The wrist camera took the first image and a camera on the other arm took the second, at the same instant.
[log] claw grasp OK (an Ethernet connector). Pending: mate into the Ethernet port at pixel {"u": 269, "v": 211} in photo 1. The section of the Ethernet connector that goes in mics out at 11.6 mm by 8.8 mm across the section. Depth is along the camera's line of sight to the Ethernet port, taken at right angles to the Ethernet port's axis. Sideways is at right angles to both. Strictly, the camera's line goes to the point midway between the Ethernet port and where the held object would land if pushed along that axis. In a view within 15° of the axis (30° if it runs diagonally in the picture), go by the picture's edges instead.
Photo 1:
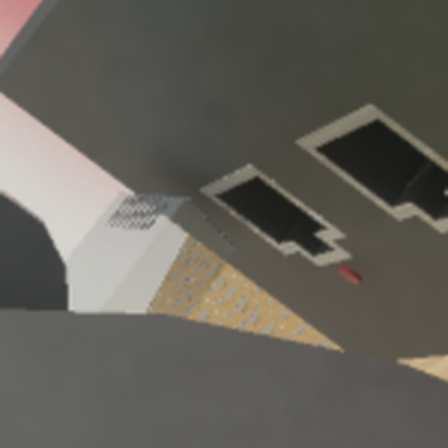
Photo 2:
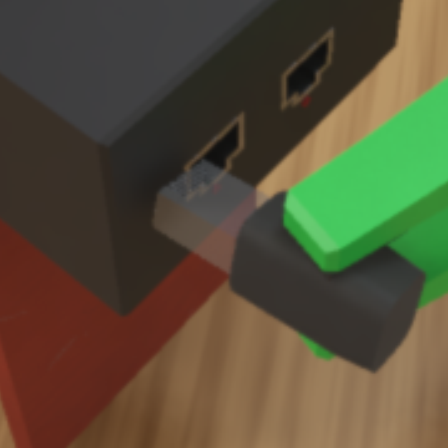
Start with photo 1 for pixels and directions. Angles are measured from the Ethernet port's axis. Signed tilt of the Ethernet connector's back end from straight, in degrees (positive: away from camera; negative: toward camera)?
-4°
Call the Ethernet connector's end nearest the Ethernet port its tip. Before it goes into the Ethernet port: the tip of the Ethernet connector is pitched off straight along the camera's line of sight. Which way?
Away from the lens
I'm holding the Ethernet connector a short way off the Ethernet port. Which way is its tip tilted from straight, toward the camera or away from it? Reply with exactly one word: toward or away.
away
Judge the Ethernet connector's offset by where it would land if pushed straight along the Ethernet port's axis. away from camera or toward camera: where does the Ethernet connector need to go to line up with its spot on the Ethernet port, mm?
toward camera, 10.4 mm
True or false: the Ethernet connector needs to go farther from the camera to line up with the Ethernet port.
False
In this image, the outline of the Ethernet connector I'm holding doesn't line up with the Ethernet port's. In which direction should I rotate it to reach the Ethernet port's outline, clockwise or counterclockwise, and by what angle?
Counterclockwise, 19°.
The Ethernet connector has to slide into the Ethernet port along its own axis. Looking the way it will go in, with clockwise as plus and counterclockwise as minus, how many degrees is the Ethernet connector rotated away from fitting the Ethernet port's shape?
+19°
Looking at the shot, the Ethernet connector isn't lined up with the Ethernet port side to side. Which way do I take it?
Right
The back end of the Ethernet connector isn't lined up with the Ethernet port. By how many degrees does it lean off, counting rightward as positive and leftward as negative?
-3°
